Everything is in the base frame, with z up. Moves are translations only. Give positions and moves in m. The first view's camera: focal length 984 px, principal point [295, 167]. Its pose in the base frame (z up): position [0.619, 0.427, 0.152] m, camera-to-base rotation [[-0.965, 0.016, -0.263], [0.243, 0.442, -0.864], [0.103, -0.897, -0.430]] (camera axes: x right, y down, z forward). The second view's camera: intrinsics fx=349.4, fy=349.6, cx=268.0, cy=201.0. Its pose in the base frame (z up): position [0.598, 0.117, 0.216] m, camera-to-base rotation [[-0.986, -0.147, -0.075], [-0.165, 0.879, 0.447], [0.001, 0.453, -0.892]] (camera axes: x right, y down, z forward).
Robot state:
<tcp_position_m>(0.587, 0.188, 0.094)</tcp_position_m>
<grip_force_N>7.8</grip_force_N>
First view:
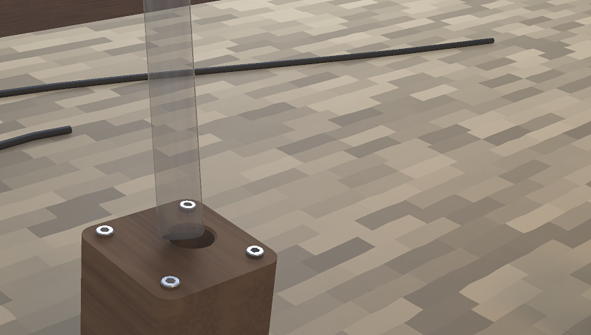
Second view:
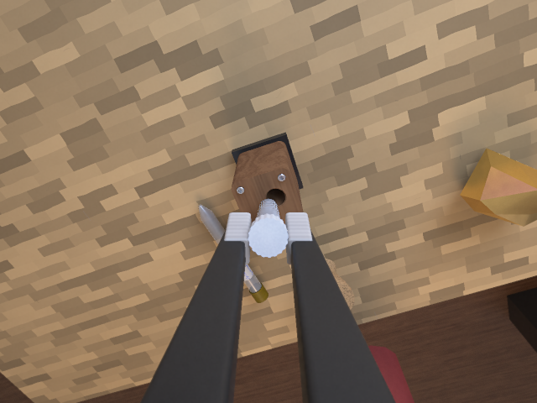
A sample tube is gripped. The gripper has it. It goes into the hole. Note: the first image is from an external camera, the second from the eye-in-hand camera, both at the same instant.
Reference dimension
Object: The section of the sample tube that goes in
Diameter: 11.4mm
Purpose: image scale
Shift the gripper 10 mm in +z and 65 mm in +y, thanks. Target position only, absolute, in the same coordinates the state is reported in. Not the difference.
(0.587, 0.253, 0.104)
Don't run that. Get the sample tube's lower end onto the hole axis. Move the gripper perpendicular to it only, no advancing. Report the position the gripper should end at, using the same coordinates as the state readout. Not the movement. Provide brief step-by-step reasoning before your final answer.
Now at (0.587, 0.188, 0.094)
Move by (-0.004, -0.006, 0.000)
x: 0.587 - 0.004 = 0.583
y: 0.188 - 0.006 = 0.182
z: 0.094 + 0.000 = 0.094
=> (0.583, 0.182, 0.094)
